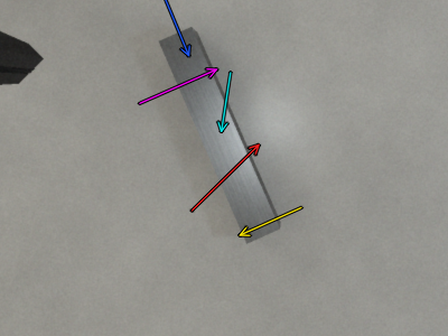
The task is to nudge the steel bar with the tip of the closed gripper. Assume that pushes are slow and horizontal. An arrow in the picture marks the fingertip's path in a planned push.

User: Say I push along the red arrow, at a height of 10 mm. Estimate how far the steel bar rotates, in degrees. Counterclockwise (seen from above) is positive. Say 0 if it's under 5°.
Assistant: 30
